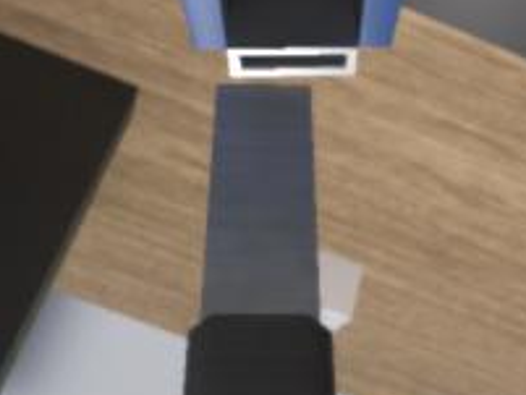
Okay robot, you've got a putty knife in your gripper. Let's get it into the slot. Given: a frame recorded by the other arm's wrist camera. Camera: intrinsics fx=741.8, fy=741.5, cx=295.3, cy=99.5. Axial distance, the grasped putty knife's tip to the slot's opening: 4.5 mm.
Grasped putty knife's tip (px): (263, 85)
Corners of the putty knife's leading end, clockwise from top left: (216, 83), (310, 85), (310, 87), (216, 85)
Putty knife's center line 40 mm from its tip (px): (260, 323)
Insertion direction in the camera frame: [-0.01, -0.80, 0.60]
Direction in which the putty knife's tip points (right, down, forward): [-0.02, -0.76, 0.65]
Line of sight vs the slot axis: 50 degrees
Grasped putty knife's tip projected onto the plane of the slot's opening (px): (264, 63)
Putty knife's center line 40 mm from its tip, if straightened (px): (259, 330)
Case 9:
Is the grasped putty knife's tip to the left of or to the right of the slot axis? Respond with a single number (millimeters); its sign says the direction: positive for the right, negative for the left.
-4.8
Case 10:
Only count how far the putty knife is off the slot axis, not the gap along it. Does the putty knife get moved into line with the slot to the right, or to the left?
right
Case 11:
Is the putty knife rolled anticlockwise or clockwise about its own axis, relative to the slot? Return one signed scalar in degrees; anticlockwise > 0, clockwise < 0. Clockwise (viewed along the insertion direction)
-4
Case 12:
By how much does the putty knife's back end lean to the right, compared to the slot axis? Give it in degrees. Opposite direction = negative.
0
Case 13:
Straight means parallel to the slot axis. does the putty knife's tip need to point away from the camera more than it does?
no
